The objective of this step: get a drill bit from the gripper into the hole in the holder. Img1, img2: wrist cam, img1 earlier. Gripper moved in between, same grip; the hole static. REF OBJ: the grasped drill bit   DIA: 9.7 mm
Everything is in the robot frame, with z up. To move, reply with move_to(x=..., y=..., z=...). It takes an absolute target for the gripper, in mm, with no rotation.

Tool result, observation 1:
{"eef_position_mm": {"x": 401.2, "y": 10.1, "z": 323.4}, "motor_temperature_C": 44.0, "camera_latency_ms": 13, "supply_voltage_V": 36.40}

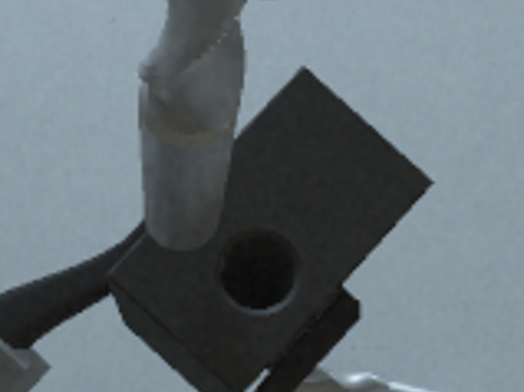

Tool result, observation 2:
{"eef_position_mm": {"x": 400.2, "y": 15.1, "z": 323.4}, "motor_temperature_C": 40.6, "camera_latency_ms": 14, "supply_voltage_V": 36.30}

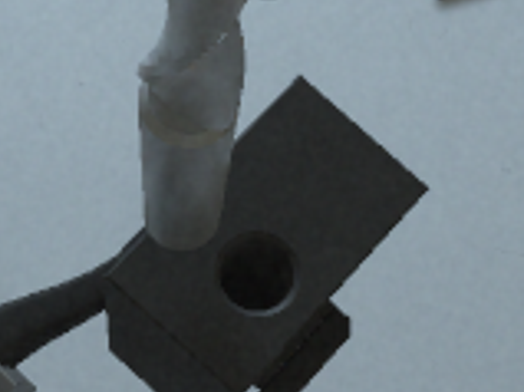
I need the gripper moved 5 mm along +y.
move_to(x=400.2, y=20.1, z=323.4)

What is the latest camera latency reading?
14 ms
